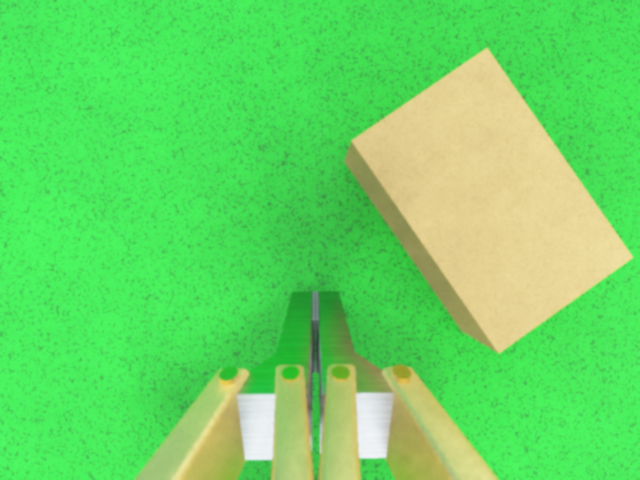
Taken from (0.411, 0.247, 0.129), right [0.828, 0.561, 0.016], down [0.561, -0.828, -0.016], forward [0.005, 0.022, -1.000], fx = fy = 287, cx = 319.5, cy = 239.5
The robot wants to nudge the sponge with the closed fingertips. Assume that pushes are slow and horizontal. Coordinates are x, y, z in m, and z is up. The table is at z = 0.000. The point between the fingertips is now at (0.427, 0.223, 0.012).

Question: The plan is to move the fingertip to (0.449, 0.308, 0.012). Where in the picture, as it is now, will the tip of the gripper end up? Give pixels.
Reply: (474, 173)

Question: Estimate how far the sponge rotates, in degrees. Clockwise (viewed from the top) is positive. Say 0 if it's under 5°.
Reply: 32

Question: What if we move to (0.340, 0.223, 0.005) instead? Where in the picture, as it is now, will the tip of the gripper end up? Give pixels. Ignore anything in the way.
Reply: (146, 197)

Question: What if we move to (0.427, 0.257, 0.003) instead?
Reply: (359, 246)

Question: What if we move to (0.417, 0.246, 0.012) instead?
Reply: (326, 255)

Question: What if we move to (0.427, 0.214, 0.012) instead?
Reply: (303, 333)

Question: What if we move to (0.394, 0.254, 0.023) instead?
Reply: (287, 203)
